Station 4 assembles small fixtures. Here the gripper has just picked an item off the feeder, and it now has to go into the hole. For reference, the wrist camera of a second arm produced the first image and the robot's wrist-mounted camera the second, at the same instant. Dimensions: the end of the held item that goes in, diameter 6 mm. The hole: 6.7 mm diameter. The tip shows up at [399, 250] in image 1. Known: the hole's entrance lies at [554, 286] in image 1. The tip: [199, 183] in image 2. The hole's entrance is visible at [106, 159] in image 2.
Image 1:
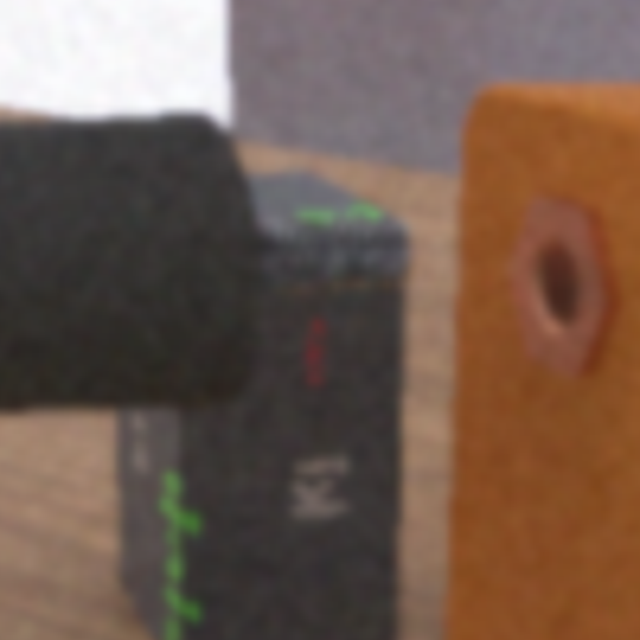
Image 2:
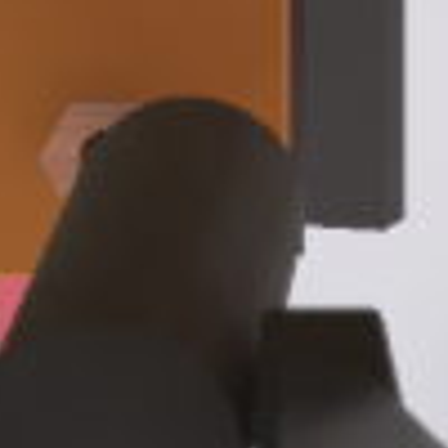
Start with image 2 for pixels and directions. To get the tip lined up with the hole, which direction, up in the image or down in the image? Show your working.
Tip at [199, 183], hole at [106, 159]
Gap along the axis ≈ 8.8 mm
Pushed straight in, it lands at [203, 170]
Its miss has a component of 11.5 px down in the image
Scale that way ≈ 8.51 px/mm
Offset = 11.5 / 8.51 = 1.4 mm
=> up
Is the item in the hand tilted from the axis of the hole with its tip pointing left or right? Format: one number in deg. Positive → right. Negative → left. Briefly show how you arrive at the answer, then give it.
Tip at [199, 183]
50 mm back along its center line: [164, 285]
If it were straight, that would be at [166, 284]
The difference has a component of 2.6 px left
At about 12.15 px/mm, that's 2.6 / 12.15 = 0.2 mm
Its back end leans asin(0.2 / 50) = 0° that way
=> 0
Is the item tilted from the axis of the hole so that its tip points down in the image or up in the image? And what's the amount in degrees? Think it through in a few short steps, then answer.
Tip at [199, 183]
50 mm back along its center line: [164, 285]
If it were straight, that would be at [166, 284]
The difference has a component of 0.9 px down in the image
At about 11.92 px/mm, that's 0.9 / 11.92 = 0.1 mm
Its back end leans asin(0.1 / 50) = 0° that way
=> 0°
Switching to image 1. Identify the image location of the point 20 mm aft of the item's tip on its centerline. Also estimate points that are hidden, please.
[171, 261]
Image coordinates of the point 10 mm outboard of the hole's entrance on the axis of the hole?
[446, 292]
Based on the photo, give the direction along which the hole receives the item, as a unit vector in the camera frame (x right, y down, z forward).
[0.85, -0.12, 0.51]
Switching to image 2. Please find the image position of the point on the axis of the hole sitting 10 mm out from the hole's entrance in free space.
[97, 173]
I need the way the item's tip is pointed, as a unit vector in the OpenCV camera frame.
[0.01, -0.11, 0.99]
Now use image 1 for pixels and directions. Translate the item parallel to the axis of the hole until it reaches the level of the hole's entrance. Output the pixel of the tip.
[490, 246]
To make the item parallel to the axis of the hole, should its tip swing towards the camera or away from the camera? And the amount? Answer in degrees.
0°
